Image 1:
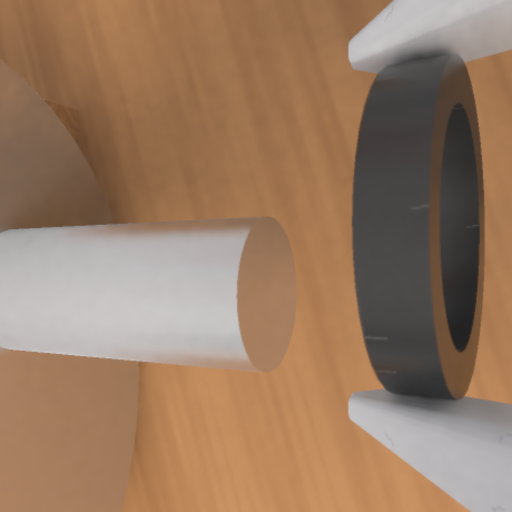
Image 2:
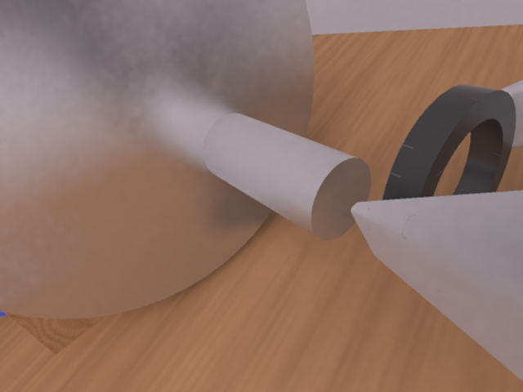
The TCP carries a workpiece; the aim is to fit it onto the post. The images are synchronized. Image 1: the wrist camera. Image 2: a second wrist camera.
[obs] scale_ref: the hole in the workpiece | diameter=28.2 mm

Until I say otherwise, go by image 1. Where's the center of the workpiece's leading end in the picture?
[397, 230]
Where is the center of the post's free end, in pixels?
[269, 294]
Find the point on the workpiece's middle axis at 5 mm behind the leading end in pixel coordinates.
[443, 229]
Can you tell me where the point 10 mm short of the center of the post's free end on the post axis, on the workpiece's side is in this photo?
[337, 295]
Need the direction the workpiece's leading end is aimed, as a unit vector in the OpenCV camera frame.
[-0.80, 0.00, 0.60]
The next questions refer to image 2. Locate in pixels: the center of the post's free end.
[342, 200]
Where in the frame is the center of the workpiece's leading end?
[435, 176]
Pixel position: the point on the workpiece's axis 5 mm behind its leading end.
[457, 184]
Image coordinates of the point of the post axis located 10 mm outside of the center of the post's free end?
[374, 215]
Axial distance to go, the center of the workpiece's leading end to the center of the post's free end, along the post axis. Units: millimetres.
20 mm
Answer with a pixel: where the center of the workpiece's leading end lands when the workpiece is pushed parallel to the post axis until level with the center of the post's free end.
[359, 149]
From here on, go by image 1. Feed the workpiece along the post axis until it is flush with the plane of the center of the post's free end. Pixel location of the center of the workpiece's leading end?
[238, 236]
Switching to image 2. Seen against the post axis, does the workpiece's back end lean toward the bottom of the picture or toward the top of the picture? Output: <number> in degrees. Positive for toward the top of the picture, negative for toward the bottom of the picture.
0
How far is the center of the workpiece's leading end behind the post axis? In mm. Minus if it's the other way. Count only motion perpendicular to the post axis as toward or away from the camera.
-3
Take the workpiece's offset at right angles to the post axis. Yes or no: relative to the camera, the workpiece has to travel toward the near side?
No
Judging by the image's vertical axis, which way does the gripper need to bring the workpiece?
Down
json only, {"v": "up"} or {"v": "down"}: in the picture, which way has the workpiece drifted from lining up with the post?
{"v": "up"}
